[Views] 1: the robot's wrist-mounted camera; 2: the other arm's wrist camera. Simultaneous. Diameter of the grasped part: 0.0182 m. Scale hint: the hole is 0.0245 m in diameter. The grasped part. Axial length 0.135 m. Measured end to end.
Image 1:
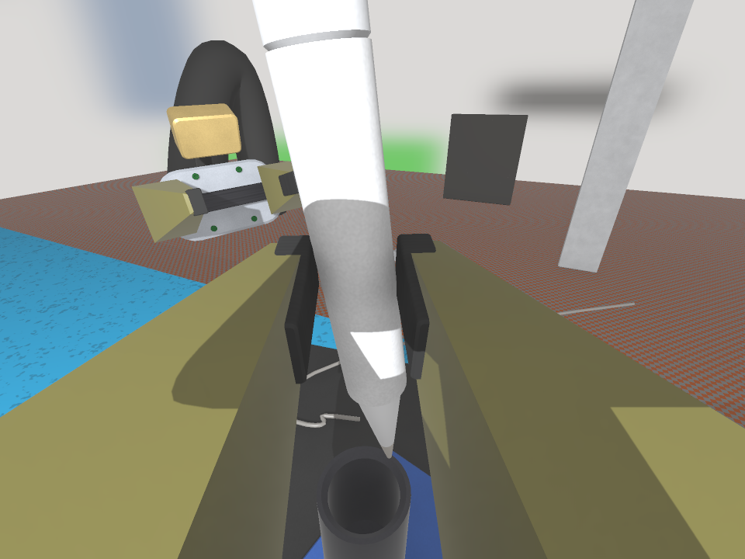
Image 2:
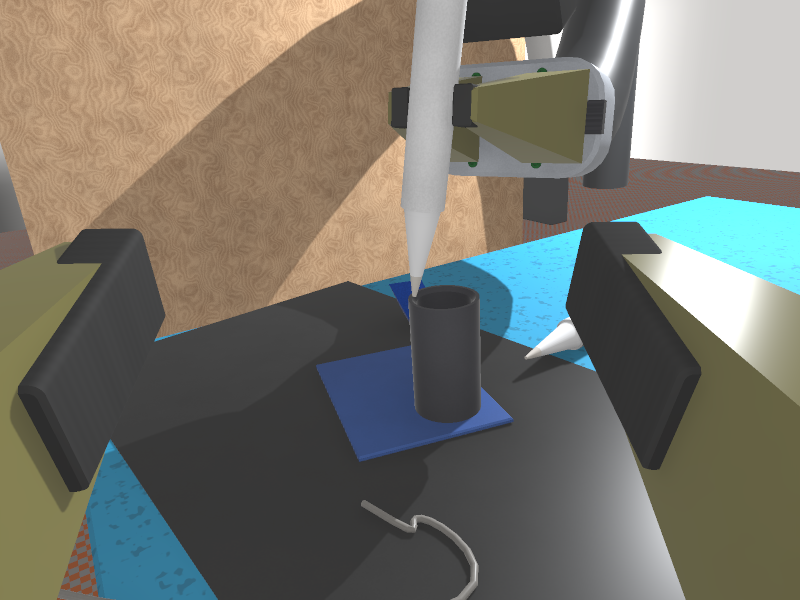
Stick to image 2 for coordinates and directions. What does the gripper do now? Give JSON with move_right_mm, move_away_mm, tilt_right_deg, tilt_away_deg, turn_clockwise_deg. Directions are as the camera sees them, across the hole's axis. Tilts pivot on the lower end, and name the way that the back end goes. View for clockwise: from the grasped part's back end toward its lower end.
{"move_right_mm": 12.9, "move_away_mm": 3.9, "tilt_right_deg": -8, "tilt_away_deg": 1, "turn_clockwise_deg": 0}
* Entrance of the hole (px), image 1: [363, 489]
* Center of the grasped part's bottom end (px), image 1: [389, 455]
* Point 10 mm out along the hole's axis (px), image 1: [363, 470]
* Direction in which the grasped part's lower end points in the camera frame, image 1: [0.12, 0.85, 0.51]
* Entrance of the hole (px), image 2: [443, 296]
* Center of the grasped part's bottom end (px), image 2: [414, 296]
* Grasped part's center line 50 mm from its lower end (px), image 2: [425, 181]
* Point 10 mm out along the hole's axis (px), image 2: [442, 275]
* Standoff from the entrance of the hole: 3 mm
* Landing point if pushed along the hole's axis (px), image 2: [414, 301]
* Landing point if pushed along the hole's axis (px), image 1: [389, 460]
